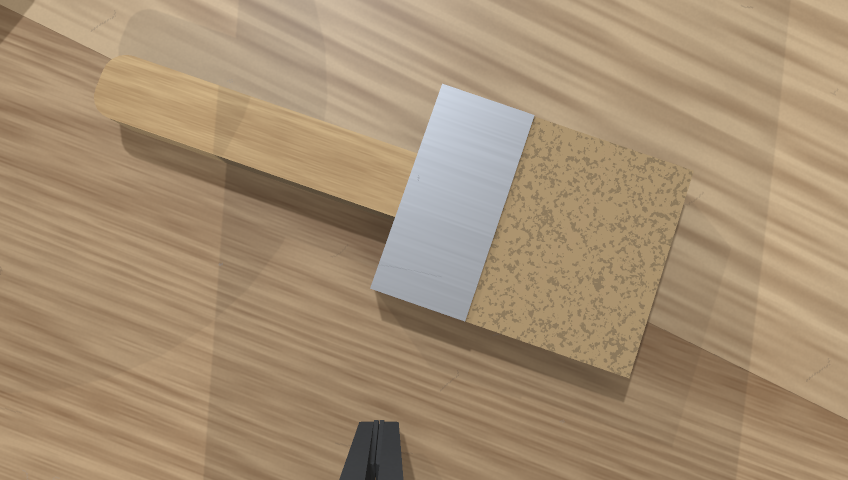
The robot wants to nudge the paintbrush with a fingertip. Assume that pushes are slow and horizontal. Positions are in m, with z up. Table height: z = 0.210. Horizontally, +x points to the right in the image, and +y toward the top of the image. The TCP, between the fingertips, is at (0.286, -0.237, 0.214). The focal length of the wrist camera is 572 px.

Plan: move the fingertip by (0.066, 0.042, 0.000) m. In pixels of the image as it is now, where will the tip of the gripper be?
(619, 274)

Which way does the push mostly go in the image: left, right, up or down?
right

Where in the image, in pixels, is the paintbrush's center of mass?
(438, 199)

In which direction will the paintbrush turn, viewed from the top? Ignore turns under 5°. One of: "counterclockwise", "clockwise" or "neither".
counterclockwise
